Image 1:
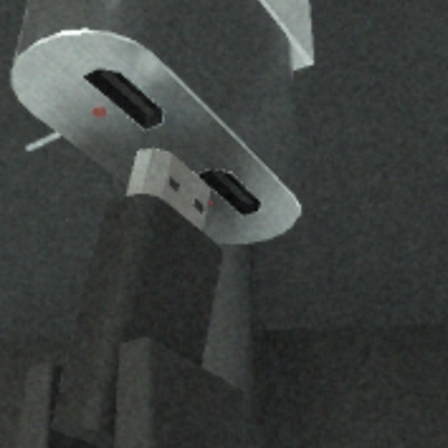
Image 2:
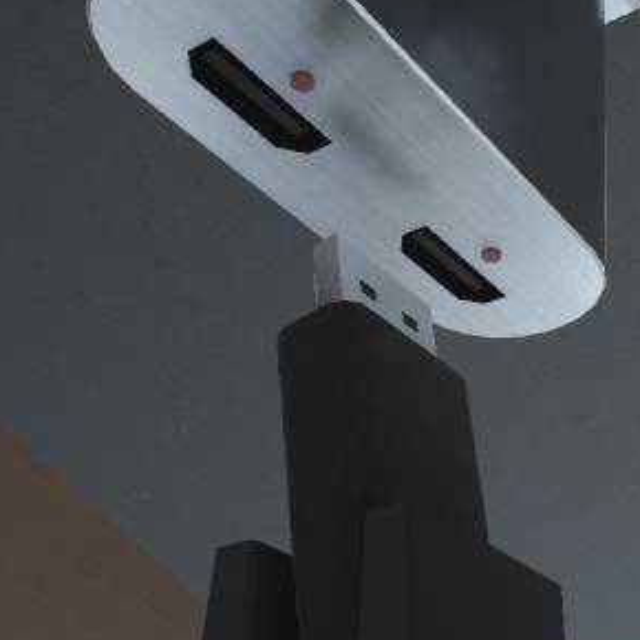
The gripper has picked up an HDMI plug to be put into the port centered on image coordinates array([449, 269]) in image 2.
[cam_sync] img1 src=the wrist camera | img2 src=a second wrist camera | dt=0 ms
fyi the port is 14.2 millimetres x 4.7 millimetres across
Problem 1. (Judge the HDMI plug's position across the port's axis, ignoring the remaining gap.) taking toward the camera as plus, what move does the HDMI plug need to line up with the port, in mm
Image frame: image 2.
-7.6 mm
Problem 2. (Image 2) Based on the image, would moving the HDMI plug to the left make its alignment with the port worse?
Yes
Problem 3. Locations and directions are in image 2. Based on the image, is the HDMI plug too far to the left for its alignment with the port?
Yes
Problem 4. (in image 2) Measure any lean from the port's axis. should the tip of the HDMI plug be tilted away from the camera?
no
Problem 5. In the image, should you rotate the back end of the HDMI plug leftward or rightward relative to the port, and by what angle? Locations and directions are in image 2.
Leftward, 8°
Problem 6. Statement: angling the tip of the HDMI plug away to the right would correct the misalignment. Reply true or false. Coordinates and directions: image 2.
true
